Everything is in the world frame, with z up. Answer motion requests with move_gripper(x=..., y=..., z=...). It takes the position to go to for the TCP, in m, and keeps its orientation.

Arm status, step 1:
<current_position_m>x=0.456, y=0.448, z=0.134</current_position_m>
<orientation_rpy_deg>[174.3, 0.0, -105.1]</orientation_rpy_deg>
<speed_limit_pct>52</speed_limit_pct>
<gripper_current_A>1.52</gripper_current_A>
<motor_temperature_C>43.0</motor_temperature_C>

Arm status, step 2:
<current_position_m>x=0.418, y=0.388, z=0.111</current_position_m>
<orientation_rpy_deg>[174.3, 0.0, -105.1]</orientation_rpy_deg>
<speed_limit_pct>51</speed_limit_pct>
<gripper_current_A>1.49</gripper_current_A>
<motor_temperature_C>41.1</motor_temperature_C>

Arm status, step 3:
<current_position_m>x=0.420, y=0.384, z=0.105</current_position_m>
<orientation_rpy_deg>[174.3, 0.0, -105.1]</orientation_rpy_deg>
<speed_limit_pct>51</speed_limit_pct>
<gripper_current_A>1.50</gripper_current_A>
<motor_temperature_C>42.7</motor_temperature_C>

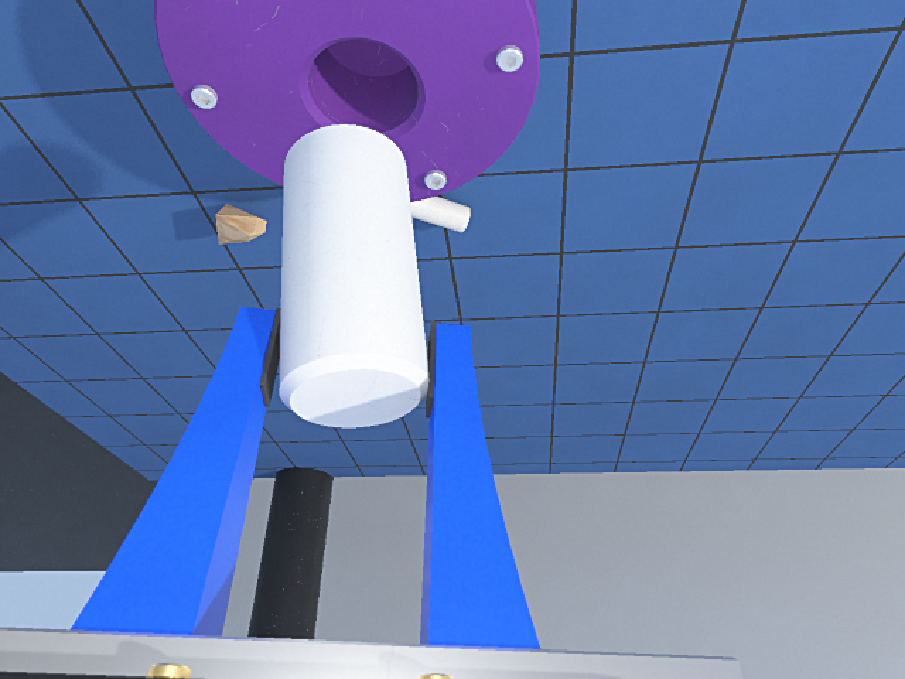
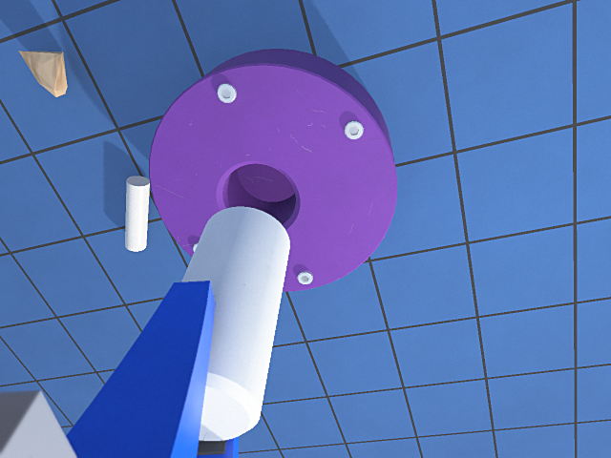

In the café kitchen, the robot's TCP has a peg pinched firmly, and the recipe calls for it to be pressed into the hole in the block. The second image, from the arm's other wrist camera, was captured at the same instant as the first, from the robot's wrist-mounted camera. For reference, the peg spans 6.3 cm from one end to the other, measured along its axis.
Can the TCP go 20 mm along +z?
move_gripper(x=0.420, y=0.384, z=0.125)
